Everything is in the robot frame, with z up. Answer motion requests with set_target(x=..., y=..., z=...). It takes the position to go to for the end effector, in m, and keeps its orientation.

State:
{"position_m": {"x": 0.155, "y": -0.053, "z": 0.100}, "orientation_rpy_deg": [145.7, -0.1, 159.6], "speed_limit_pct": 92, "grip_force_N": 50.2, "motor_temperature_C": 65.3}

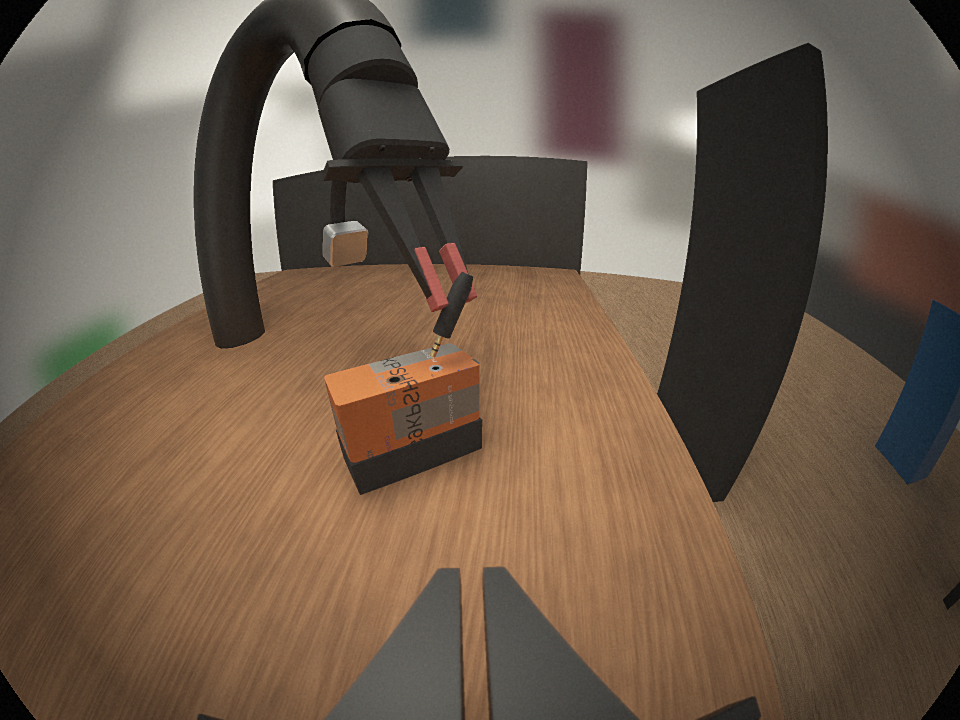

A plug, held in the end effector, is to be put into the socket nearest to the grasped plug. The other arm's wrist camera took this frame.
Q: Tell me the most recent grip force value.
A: 50.2 N
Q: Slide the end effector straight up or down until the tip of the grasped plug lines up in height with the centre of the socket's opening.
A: set_target(x=0.155, y=-0.053, z=0.093)
